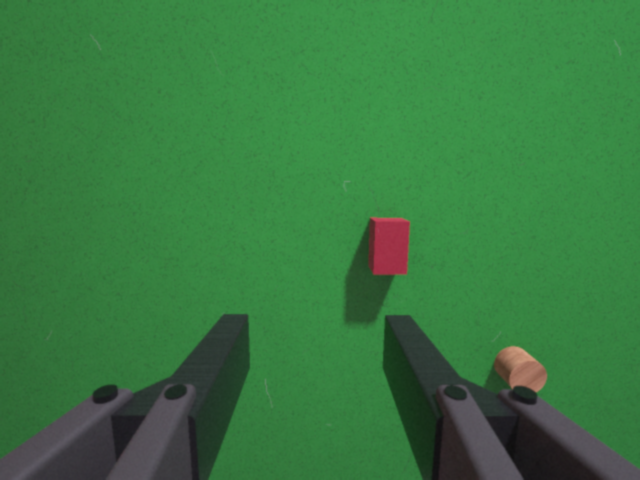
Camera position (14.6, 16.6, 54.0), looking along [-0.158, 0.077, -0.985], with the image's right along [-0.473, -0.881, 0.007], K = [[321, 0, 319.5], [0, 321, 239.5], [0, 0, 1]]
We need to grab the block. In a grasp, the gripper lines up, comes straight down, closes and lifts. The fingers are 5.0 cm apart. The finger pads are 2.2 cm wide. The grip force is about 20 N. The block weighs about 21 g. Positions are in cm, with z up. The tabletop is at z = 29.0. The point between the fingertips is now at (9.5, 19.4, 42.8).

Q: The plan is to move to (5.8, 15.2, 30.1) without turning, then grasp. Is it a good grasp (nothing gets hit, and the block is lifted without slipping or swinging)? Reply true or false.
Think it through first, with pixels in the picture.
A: Open fingertips: (354, 275) and (419, 276)
Their height above the table: 1.1 cm
Way in: clear.
The fingers overlap it by 1.3 cm from their tips.
Width at the pads: 2.3 cm
Once gripped, the pads press on it head-on.
Weight: about 21 g
Center of mass: (387, 245), 1.8 cm horizontally from the middle of where it's gripped
The pads can hold that.
Answer: true

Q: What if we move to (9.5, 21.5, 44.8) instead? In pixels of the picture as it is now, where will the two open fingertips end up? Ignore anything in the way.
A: (177, 402) and (335, 402)

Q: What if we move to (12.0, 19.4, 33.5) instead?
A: (260, 239) and (337, 240)

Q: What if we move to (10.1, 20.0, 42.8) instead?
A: (226, 335) and (361, 336)

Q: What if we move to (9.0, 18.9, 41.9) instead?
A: (270, 333) and (394, 334)

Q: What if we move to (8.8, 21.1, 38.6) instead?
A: (244, 327) and (342, 327)

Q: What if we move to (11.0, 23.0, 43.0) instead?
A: (142, 351) and (277, 352)

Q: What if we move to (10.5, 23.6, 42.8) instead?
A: (139, 368) and (272, 369)

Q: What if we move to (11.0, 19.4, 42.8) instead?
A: (227, 306) and (364, 307)
